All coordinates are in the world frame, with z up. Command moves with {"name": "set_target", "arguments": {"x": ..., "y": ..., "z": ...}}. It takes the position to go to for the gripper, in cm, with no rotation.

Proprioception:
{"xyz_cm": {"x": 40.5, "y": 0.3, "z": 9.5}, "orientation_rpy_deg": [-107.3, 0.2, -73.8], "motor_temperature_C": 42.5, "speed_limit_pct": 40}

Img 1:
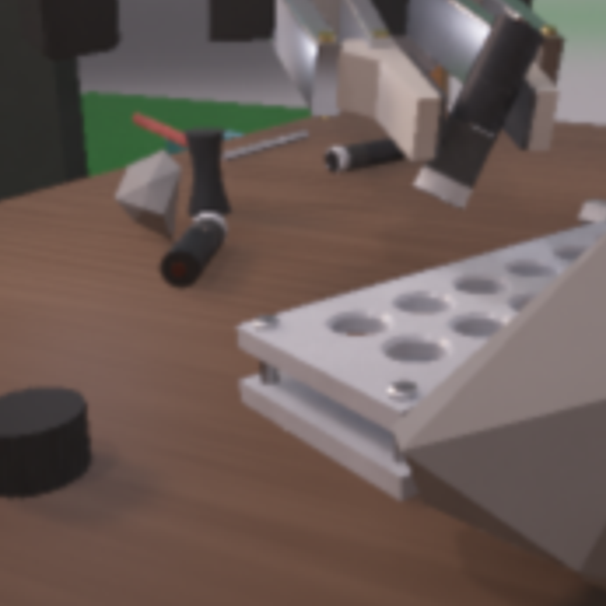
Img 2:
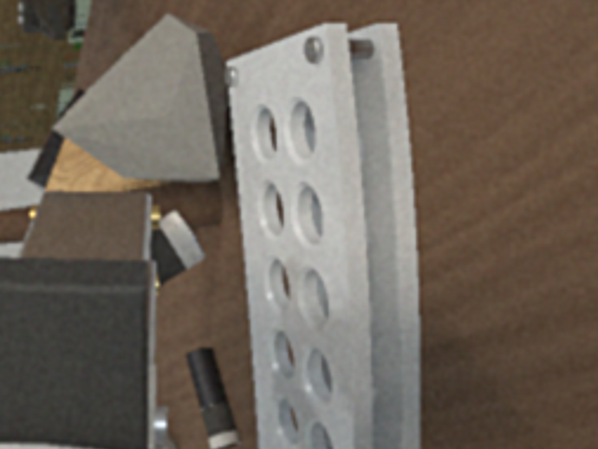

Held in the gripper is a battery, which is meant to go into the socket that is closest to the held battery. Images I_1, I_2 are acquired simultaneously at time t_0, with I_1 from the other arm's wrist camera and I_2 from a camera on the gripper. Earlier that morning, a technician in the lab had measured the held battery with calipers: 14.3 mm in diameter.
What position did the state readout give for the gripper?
{"x": 40.5, "y": 0.3, "z": 9.5}
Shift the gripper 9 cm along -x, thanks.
{"name": "set_target", "arguments": {"x": 31.5, "y": 0.3, "z": 9.5}}
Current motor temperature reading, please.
42.5 C
